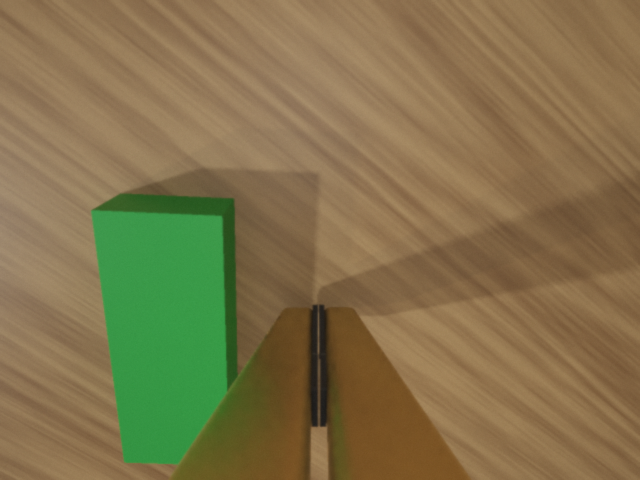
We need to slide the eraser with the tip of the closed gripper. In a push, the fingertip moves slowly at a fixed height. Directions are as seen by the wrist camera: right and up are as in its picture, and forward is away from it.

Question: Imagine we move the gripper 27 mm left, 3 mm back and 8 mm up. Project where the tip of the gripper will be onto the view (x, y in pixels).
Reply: [190, 285]

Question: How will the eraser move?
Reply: It slides, and turns counterclockwise by about 30° (seen from above).
